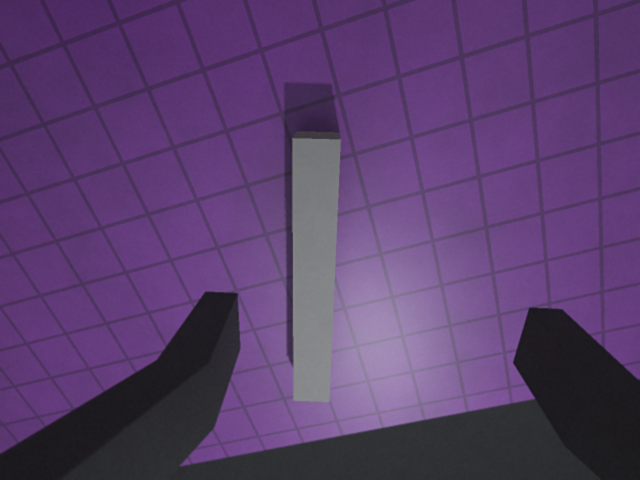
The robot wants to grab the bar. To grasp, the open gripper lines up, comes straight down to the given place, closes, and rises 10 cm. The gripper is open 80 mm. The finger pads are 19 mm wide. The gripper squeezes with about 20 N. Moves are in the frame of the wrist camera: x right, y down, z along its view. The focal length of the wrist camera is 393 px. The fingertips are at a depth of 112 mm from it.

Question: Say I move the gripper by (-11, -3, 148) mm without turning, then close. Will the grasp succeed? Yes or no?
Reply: Yes

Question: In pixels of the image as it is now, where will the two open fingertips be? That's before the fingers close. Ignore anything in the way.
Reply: (268, 270) and (389, 276)
